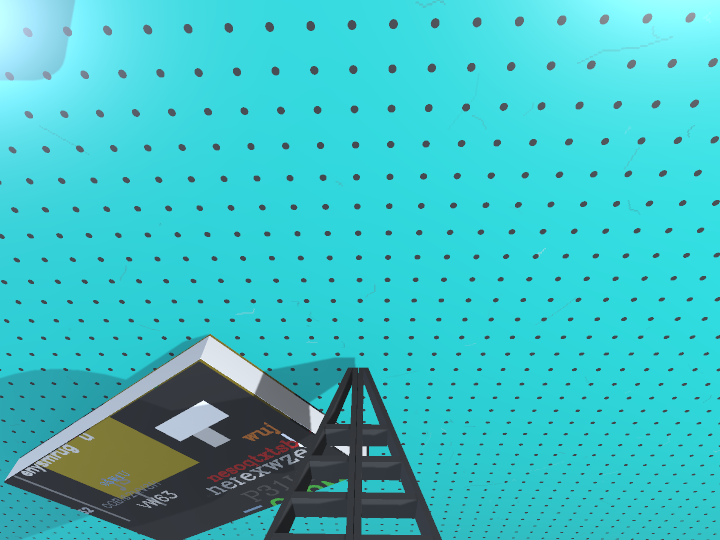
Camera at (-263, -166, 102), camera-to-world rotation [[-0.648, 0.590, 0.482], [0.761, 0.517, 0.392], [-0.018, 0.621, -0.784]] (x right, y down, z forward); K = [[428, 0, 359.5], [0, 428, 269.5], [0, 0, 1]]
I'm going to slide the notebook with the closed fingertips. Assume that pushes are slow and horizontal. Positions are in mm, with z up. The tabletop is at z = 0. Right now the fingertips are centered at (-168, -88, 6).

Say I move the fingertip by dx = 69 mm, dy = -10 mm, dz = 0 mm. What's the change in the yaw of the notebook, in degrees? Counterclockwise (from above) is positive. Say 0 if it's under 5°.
0

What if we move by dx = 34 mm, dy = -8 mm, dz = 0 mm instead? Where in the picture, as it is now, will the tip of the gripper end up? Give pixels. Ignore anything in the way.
(284, 407)
